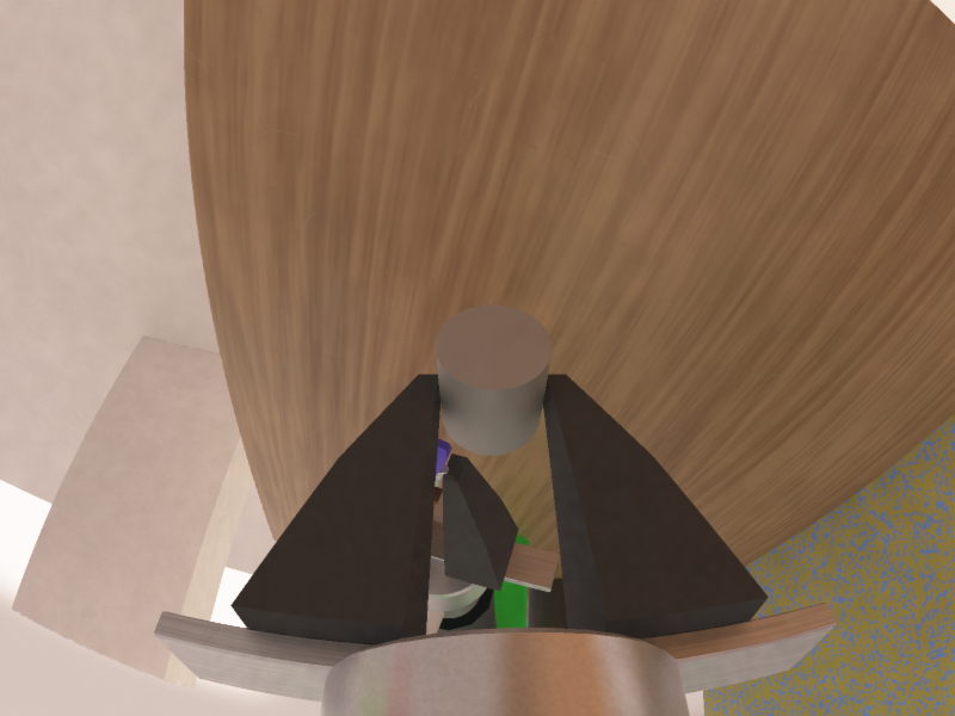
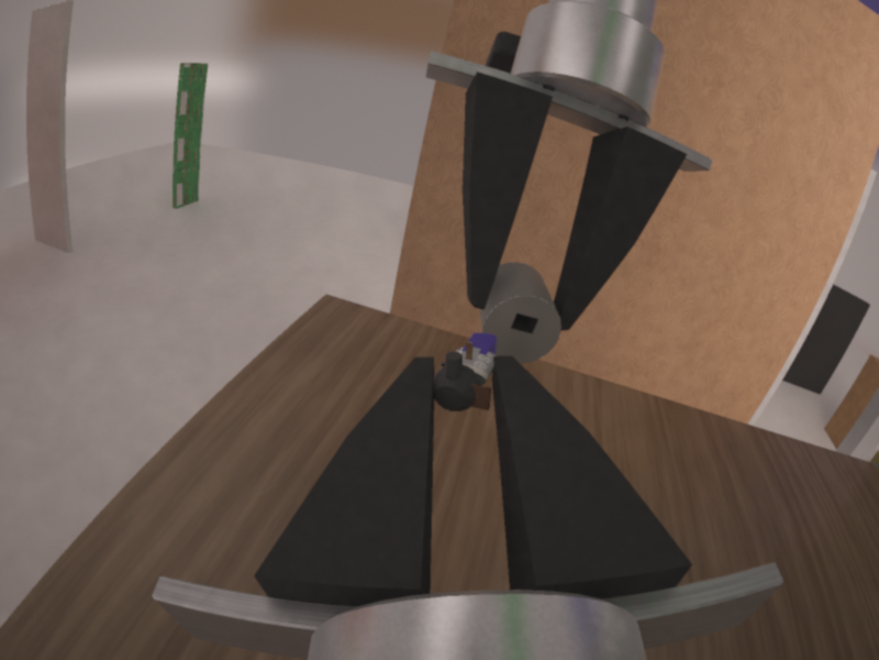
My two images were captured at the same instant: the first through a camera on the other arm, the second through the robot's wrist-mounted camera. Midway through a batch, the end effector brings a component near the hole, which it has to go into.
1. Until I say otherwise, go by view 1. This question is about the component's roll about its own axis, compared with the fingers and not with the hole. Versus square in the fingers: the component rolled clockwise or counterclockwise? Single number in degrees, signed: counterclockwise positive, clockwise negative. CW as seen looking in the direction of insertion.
-1
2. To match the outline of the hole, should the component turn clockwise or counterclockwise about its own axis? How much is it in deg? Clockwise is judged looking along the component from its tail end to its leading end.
17 deg clockwise
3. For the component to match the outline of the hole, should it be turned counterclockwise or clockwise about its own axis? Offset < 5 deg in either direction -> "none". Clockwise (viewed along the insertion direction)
clockwise
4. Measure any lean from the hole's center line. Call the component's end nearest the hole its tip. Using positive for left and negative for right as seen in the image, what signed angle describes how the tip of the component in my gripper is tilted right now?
-21°
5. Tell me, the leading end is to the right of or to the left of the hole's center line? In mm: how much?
16.6 mm left
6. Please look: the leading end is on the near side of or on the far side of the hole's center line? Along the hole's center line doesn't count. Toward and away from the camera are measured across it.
far side
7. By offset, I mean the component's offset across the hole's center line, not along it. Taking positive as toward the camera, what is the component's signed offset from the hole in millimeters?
-2.2 mm
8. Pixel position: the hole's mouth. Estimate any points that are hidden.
(490, 422)
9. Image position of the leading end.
(442, 444)
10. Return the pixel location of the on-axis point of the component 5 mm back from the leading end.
(438, 450)
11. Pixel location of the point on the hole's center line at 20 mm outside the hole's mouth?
(488, 453)
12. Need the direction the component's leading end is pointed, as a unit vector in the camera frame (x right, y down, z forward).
[0.36, -0.60, -0.72]
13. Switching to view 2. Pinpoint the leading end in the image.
(487, 337)
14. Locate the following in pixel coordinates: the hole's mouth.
(524, 323)
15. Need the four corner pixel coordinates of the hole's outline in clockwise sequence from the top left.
(516, 313), (538, 318), (532, 334), (510, 328)
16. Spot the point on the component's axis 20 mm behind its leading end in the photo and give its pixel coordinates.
(471, 363)
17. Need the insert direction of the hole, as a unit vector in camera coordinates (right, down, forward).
[0.01, -0.52, 0.86]
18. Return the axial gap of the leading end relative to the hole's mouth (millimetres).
15.8
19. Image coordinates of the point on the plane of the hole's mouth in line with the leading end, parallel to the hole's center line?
(484, 316)
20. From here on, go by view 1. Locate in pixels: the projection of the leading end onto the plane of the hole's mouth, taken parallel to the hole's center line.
(439, 419)
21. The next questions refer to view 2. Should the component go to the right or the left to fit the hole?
It should go to the right.
